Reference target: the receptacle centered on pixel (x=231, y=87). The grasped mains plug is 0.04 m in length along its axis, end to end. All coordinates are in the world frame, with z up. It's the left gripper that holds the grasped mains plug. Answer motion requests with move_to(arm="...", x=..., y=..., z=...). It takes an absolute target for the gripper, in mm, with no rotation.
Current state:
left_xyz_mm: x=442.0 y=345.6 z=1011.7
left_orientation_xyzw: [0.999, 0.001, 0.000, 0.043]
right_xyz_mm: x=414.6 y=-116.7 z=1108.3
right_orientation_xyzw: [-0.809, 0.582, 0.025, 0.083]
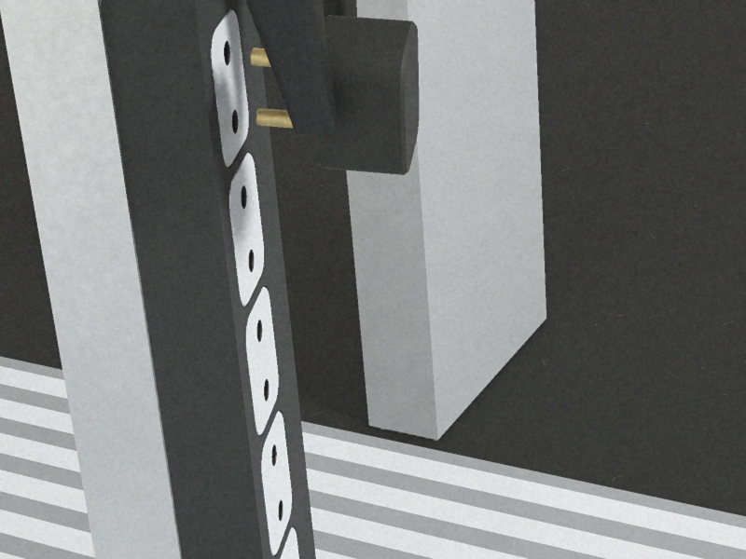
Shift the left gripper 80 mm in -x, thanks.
move_to(arm="left", x=362.0, y=345.6, z=1011.7)
